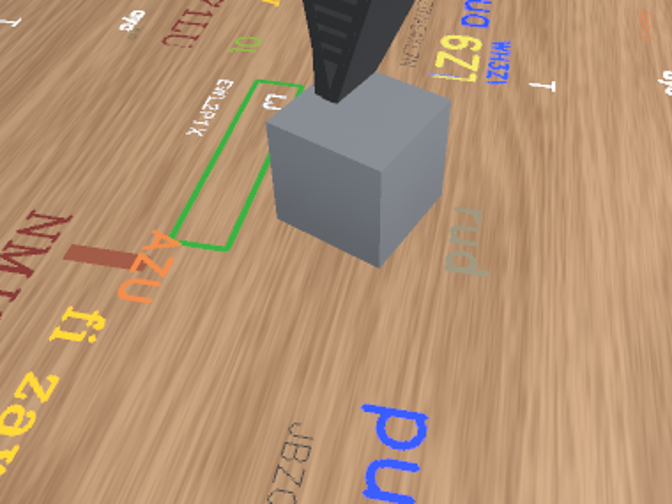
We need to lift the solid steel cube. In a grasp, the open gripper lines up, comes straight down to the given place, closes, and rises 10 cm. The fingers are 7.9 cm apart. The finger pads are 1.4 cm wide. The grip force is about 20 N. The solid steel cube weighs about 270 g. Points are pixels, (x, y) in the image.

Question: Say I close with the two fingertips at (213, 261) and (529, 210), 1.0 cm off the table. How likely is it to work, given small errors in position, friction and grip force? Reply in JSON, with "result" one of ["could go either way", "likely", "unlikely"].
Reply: {"result": "unlikely"}
